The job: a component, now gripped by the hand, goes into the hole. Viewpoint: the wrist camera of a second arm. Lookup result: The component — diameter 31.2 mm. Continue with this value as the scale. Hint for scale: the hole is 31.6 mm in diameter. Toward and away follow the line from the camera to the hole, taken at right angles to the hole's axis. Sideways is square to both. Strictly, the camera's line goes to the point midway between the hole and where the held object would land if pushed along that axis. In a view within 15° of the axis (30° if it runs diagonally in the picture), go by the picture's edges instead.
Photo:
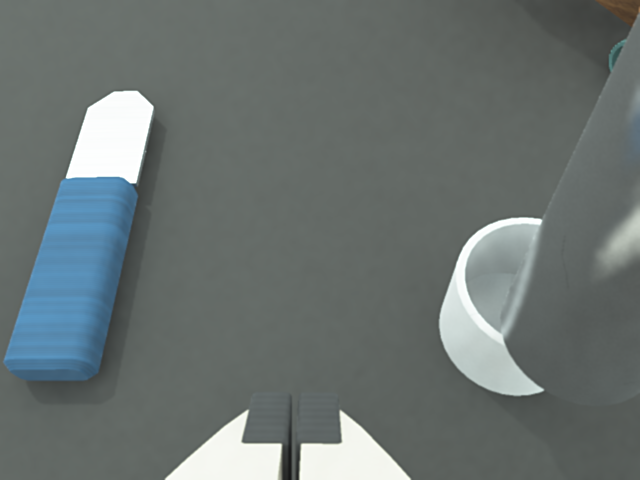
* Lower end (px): [577, 331]
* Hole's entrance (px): [536, 281]
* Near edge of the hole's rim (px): [497, 331]
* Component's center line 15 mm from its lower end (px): [604, 296]
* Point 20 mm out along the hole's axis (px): [566, 233]
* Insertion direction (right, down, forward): [0.04, 0.53, 0.85]
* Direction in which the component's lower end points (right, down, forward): [0.05, 0.56, 0.82]
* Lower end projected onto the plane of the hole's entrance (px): [573, 335]

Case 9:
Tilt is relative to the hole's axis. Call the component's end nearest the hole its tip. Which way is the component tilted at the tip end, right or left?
Right

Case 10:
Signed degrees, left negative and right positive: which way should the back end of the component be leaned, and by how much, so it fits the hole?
+2°

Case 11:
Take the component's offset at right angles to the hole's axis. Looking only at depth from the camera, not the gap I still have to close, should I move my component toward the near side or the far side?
Toward the far side.

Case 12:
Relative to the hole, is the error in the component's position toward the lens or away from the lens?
Toward the lens

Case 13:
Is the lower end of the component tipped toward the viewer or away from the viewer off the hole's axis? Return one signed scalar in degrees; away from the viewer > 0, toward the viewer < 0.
-1

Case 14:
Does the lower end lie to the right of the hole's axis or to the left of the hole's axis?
Right
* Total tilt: 2°
